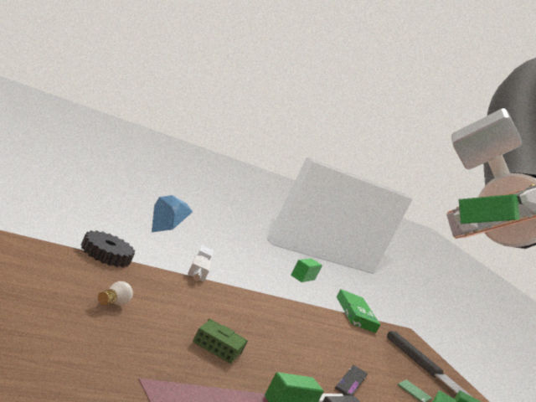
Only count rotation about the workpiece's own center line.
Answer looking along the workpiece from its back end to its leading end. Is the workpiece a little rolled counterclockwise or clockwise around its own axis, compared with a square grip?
Counterclockwise
